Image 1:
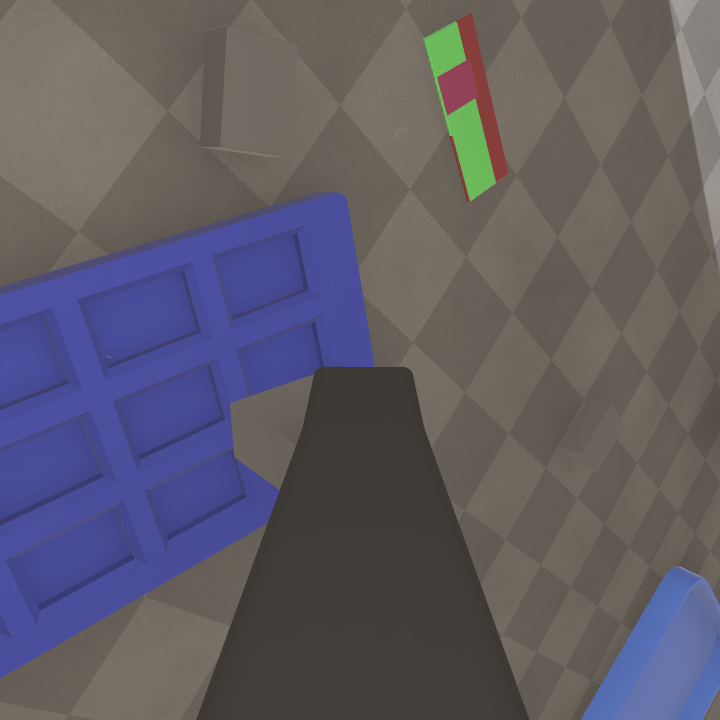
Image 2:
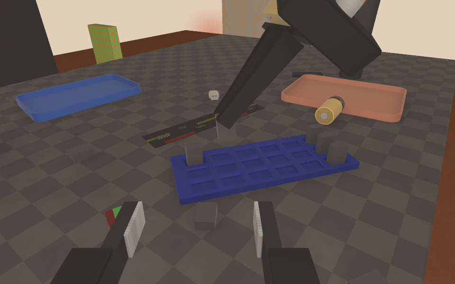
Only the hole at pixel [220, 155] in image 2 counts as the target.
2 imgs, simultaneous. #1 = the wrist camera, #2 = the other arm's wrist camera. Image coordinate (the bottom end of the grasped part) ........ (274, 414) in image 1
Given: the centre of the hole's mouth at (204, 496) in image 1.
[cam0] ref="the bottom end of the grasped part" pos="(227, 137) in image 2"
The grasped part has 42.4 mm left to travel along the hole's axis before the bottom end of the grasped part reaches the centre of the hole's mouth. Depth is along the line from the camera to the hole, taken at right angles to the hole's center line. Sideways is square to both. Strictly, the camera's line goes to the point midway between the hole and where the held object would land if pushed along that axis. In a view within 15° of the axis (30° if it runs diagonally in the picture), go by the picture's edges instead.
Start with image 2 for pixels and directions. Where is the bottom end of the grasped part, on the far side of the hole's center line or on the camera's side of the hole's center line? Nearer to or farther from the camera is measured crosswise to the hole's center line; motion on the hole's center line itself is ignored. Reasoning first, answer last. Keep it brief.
Image 2: leading end at (227, 137), hole at (220, 155)
Image 1: leading end at (274, 414), hole at (204, 496)
Let g be the gap along the axis, d the offset away from image 2's camera, and s the offset to the right in image 2
s ≈ 7.0 mm
In image 2 it looks 16.7 mm out along the axis: 0.84 g + 0.54 d - 0.01 s = 16.7
In image 1 it looks -17.0 mm across the axis (down is positive): 0.64 d + 0.77 s = -17.0
Solving: g = 42.5 mm, d = -35.0 mm
Answer: camera's side
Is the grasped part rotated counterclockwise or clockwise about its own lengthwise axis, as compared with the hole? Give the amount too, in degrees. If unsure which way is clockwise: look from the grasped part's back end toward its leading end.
8° clockwise
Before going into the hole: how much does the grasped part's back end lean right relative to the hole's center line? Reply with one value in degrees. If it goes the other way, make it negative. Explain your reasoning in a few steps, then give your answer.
Leading end at (227, 137)
10 mm back along its center line: (226, 127)
If it were straight, that would be at (226, 127)
The difference has a component of 0.8 px left
At about 1.11 px/mm, that's 0.8 / 1.11 = 0.7 mm
Its back end leans asin(0.7 / 10) = 4° that way, so its leading end points right
Answer: -4
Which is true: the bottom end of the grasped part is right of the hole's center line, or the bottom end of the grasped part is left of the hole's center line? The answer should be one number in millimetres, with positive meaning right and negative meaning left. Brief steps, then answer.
Leading end at (227, 137), hole at (220, 155)
Gap along the axis ≈ 42.4 mm
Pushed straight in, it lands at (227, 174)
Its miss has a component of 6.7 px right
Scale that way ≈ 0.95 px/mm
Offset = 6.7 / 0.95 = 7.1 mm
Answer: 7.1
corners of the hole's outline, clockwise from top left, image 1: (153, 492), (236, 450), (250, 499), (171, 543)
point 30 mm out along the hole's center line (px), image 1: (270, 555)
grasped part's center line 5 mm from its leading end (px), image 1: (292, 425)
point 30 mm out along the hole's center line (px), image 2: (219, 131)
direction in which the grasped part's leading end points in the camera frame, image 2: [0.09, 0.89, 0.44]
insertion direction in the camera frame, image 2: [0.01, 0.87, 0.50]
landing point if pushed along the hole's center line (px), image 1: (171, 354)
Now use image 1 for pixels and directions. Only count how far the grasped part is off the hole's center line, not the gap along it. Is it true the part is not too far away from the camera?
Yes
